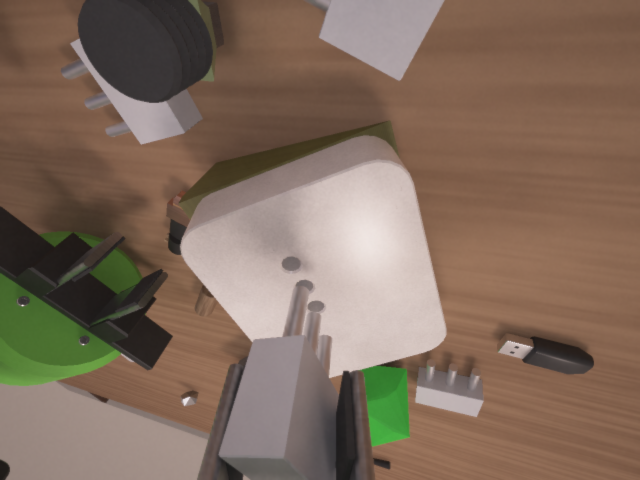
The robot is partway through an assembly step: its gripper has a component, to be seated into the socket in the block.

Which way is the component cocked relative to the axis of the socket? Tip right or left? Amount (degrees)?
right, 10.2°
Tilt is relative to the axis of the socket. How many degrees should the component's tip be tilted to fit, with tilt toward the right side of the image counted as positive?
-10.2°
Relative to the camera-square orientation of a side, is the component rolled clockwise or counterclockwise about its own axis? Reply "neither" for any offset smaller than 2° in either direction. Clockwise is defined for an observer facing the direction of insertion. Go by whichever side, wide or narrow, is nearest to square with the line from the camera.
counterclockwise
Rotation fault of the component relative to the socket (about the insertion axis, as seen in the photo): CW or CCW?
CW
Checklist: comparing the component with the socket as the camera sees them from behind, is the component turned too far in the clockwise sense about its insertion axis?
Yes
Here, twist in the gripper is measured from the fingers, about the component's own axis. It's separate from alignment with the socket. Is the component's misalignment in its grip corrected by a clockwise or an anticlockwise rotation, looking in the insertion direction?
Clockwise
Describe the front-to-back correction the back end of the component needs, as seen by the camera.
Leaning toward the camera
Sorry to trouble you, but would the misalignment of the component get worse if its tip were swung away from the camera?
No
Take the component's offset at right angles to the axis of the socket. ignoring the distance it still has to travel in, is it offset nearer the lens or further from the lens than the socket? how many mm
nearer the lens, 7.0 mm
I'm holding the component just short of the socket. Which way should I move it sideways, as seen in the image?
Left.
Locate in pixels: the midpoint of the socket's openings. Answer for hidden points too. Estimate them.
(304, 287)
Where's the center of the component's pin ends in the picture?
(314, 316)
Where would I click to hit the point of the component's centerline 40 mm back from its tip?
(291, 467)
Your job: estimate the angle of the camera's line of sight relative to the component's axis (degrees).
53.8°
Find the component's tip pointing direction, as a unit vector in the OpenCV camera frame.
[0.11, -0.64, 0.76]
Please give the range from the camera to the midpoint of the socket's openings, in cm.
12.3 cm
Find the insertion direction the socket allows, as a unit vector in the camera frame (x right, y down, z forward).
[-0.07, -0.59, 0.80]
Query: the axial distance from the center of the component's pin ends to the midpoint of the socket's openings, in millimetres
20.0 mm
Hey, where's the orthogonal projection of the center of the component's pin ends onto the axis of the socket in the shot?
(305, 331)
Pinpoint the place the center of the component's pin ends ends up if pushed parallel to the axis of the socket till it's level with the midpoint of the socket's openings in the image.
(311, 273)
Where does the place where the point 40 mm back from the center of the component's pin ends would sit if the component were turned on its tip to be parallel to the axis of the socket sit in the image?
(323, 463)
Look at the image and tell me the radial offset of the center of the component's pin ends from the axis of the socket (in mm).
7.6 mm
